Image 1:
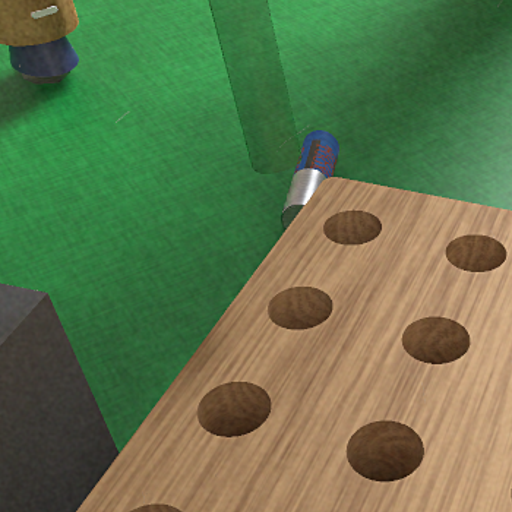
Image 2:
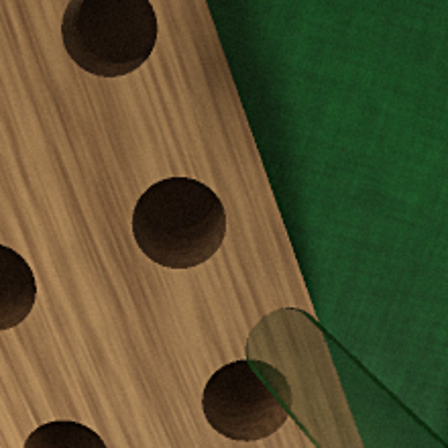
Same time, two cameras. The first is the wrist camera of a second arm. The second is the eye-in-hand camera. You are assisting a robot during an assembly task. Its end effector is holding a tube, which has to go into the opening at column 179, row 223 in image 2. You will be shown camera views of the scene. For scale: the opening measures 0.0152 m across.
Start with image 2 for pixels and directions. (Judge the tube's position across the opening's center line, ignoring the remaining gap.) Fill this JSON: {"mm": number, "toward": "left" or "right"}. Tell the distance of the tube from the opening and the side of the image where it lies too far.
{"mm": 11.6, "toward": "right"}
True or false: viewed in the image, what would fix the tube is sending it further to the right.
False
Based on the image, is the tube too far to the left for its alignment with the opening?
No
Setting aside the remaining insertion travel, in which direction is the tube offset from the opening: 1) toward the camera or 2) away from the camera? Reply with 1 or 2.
2
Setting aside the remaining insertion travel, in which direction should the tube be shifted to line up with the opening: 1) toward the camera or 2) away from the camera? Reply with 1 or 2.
1
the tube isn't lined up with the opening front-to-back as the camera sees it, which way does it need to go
forward, toward the camera
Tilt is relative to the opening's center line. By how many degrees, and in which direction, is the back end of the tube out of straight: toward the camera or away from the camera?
8.4°, away from the camera
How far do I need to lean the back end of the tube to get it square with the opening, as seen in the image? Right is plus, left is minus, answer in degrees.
-14.4°
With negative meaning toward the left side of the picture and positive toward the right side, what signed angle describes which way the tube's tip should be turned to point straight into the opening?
+14.4°
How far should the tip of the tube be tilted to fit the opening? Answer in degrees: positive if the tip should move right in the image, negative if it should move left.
+14.4°
